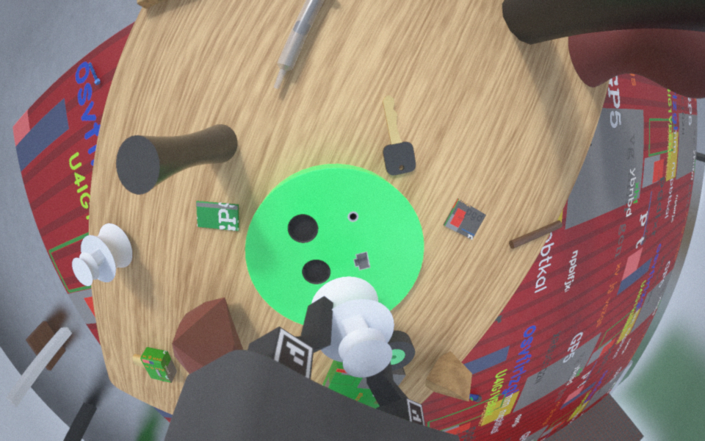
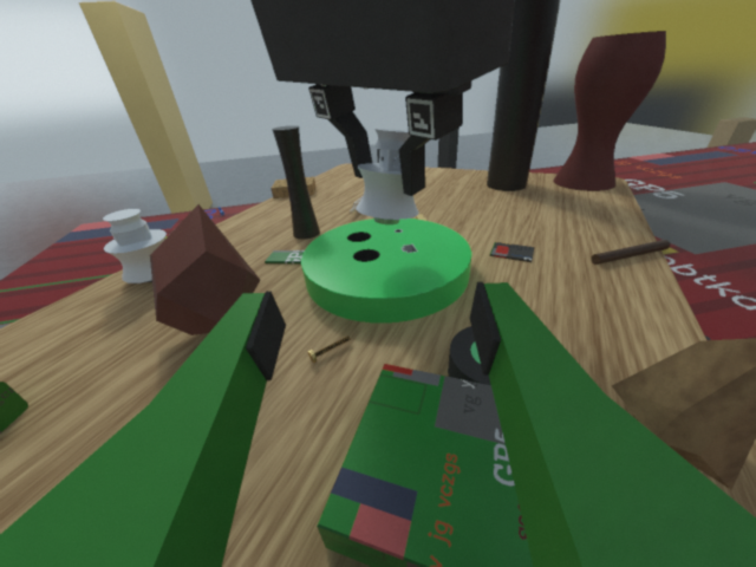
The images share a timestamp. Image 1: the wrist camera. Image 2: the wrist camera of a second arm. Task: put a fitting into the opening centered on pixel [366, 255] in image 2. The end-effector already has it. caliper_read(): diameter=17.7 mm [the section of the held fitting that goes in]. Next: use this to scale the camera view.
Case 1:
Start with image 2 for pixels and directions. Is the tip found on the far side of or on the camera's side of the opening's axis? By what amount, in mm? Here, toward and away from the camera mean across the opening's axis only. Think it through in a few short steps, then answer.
Image 2: tip at (386,221), opening at (366,255)
Image 1: tip at (342,301), opening at (316,272)
Let g be the gap along the axis, d the offset away from image 2's camera, and s the offset to the right in image 2
s ≈ 15.7 mm
In image 2 it looks 21.5 mm out along the axis: 0.88 g + 0.47 d - 0.02 s = 21.5
In image 1 it looks 18.4 mm out along the axis: 0.5 g - 0.86 d - 0.08 s = 18.4
Solving: g = 28.2 mm, d = -6.4 mm
Final answer: 6.4 mm to the camera's side
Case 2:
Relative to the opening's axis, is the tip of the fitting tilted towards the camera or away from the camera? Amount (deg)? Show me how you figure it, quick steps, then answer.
If it were straight, the fitting would be seen about 68° from end-on
It's seen about 74° from end-on
Its rear end leans 74 - 68 = 6° away from the camera, so its tip points towards the camera
Final answer: 6° towards
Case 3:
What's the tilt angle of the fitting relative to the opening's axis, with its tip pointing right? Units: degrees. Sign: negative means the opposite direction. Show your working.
Tip at (386,221)
50 mm back along its center line: (393,138)
If it were straight, that would be at (382,139)
The difference has a component of 11.2 px right
At about 1.7 px/mm, that's 11.2 / 1.7 = 6.6 mm
Its rear end leans asin(6.6 / 50) = 8° that way, so its tip points left
Final answer: -8
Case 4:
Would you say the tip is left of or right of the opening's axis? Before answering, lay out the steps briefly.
Tip at (386,221), opening at (366,255)
Gap along the axis ≈ 28.1 mm
Pushed straight in, it lands at (388,258)
Its miss has a component of 21.6 px right
Scale that way ≈ 1.37 px/mm
Offset = 21.6 / 1.37 = 15.8 mm
Final answer: Right
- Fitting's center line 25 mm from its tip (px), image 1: (352,324)
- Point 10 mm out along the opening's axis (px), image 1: (316,279)
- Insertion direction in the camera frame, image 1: [-0.12, -0.35, 0.93]
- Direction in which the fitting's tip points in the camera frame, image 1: [-0.24, -0.25, 0.94]
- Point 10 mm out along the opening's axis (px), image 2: (365,242)
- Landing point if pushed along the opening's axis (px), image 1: (339,278)
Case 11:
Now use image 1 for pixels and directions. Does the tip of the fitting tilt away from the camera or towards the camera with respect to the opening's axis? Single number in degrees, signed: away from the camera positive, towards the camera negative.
5
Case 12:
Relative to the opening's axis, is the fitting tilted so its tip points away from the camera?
Yes
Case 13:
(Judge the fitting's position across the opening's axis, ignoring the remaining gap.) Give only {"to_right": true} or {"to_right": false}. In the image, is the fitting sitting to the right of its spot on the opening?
{"to_right": true}
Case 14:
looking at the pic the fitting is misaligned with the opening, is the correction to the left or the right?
to the left
